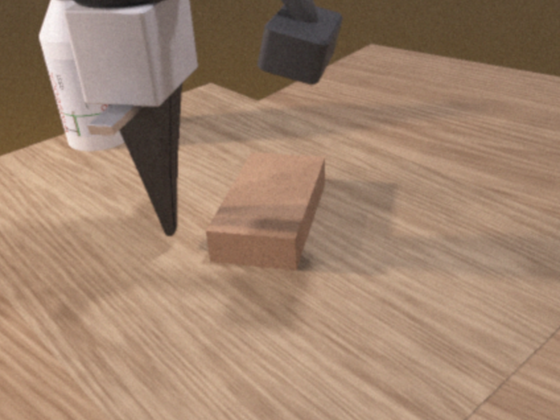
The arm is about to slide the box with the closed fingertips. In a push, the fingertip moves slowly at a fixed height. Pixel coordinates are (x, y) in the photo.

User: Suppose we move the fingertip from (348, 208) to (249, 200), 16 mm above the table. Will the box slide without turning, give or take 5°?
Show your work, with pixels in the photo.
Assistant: In the photo, it goes mostly left.
The center of mass is at (271, 205).
The push's line passes through the center of mass.
Pushing left, through the center of mass, slides it with almost no turn.
Answer: Yes
